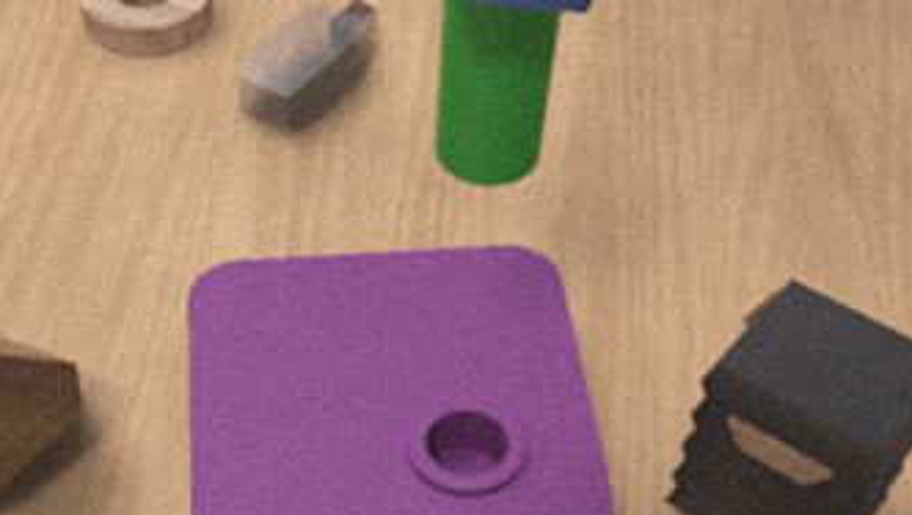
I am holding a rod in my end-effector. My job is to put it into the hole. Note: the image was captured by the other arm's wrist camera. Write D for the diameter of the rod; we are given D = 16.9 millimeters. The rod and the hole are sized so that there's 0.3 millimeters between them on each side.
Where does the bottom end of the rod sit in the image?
(487, 149)

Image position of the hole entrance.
(467, 442)

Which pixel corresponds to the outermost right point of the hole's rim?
(509, 445)

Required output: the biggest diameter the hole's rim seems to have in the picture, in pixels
85

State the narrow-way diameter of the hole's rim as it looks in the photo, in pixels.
65

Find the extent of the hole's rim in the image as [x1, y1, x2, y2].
[424, 410, 509, 475]

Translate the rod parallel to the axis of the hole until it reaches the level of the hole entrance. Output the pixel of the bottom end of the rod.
(463, 434)

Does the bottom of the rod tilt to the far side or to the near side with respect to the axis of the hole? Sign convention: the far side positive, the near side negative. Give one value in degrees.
+3

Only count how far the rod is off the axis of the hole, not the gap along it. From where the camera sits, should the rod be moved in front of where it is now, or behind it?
in front

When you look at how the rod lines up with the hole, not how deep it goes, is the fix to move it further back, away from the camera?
No
